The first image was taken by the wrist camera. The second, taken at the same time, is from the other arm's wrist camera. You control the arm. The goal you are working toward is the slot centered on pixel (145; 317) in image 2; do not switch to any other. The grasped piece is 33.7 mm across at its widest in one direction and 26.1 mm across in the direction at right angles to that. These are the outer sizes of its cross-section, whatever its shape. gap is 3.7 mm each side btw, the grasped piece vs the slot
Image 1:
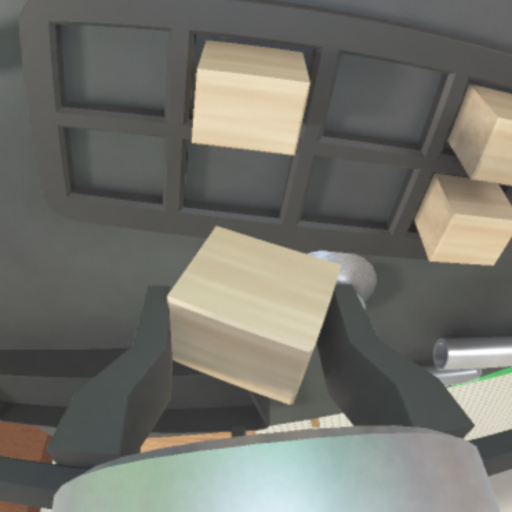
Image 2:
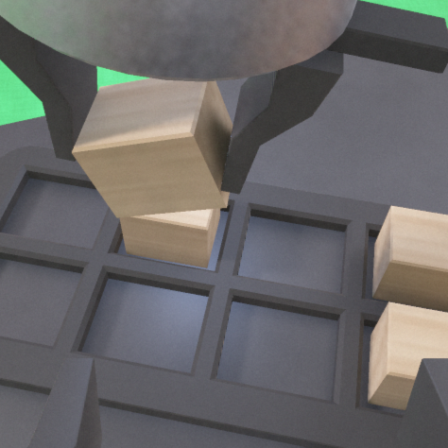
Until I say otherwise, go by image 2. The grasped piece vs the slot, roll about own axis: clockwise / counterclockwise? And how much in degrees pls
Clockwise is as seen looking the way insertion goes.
3.0 deg counterclockwise
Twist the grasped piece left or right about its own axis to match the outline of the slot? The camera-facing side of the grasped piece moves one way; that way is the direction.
left
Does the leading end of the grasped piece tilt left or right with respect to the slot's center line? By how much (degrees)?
18.2 deg right
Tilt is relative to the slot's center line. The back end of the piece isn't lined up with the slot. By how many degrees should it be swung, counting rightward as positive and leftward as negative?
+18.2°
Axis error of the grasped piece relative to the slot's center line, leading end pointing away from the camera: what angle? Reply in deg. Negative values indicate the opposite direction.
-7.4
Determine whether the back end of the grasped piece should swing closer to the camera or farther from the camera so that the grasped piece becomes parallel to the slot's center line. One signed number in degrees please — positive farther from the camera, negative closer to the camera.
-7.4
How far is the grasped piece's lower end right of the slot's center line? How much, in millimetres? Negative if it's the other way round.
15.8
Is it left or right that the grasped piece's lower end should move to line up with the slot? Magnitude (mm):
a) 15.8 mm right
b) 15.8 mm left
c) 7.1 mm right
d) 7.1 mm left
b
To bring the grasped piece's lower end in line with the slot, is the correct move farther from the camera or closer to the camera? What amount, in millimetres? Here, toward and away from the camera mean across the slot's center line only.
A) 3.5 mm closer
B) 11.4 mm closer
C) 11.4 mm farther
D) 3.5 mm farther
B
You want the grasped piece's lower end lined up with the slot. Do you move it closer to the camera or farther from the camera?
closer
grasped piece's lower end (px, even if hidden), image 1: (272, 278)
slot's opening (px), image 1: (235, 184)
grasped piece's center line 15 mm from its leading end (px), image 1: (252, 317)
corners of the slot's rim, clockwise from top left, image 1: (186, 142), (294, 155), (279, 221), (182, 209)
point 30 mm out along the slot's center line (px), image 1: (231, 236)
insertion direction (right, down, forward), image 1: [0.06, -0.60, 0.80]
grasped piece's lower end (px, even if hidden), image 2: (179, 180)
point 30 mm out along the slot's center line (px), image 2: (138, 275)
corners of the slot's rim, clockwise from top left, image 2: (105, 269), (210, 288), (190, 371), (76, 349)
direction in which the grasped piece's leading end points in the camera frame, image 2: [0.29, 0.62, 0.73]
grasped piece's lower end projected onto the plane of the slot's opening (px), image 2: (185, 285)
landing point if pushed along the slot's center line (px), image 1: (269, 153)
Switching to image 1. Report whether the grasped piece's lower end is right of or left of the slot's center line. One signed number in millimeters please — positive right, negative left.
12.7
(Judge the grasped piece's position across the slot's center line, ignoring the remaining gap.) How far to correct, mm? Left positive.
12.7 mm
